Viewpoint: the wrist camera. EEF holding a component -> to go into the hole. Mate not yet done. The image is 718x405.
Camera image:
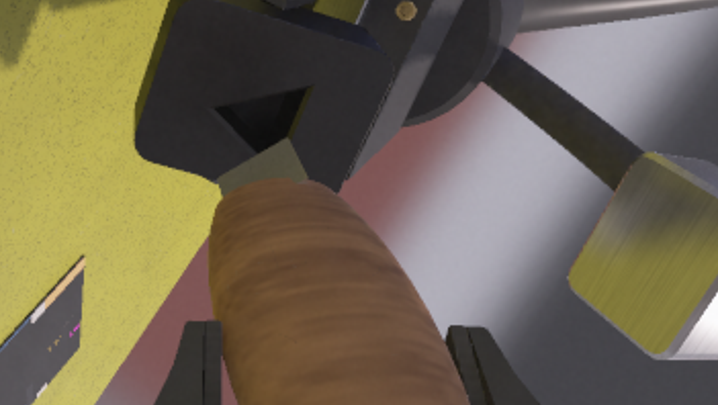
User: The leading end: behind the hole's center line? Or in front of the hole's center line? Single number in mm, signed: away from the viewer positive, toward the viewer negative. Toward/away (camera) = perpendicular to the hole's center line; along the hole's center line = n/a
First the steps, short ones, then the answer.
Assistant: Leading end at (262,174), hole at (265,124)
Gap along the axis ≈ 10.7 mm
Pushed straight in, it lands at (255,149)
Its miss has a component of 20.5 px away from the viewer
Scale that way ≈ 4.55 px/mm
Offset = 20.5 / 4.55 = 4.5 mm
Answer: 4.5
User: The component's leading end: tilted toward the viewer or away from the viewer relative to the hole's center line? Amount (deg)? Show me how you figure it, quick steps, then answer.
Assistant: If it were straight, the component would be seen about 29° from end-on
It's seen about 31° from end-on
Its tail end leans 31 - 29 = 2° away from the viewer, so its leading end points toward the viewer
Answer: 2° toward
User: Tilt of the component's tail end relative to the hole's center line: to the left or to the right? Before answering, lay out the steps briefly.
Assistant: Leading end at (262,174)
50 mm back along its center line: (334,355)
If it were straight, that would be at (313,351)
The difference has a component of 19.7 px to the right
At about 7.67 px/mm, that's 19.7 / 7.67 = 2.6 mm
Its tail end leans asin(2.6 / 50) = 3° that way, so its leading end points to the left
Answer: Right
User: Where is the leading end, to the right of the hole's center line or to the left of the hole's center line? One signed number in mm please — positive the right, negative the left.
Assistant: -3.1
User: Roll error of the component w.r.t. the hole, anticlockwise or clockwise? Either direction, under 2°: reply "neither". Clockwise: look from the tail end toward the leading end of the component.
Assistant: Anticlockwise
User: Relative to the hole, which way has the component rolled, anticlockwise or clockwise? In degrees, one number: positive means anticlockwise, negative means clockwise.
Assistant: 20
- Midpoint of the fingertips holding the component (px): (331,333)
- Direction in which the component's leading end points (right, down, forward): [-0.08, -0.46, 0.88]
